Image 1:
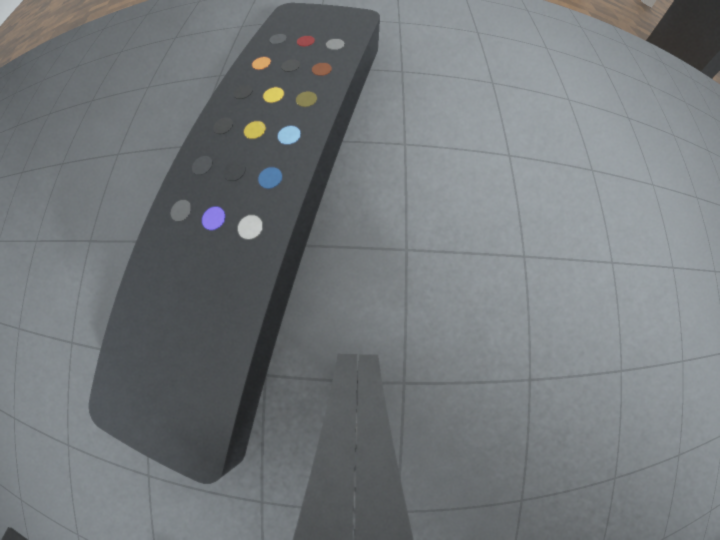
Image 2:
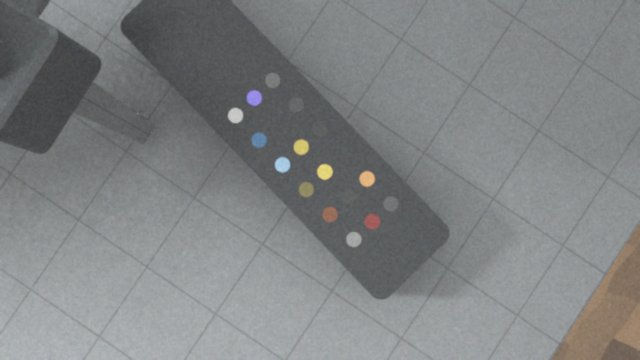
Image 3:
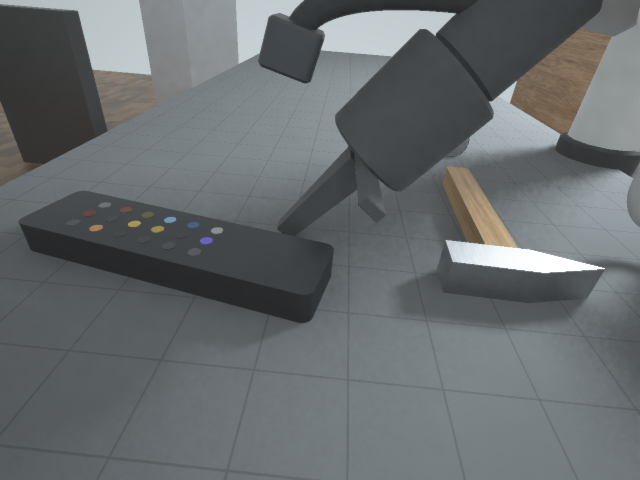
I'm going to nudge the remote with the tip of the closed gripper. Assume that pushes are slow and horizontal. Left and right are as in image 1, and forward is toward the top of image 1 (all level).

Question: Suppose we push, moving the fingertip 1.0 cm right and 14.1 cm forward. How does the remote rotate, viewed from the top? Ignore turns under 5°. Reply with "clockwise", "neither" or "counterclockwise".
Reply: neither

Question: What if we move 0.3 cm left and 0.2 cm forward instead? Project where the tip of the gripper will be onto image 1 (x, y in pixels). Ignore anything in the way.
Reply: (346, 362)
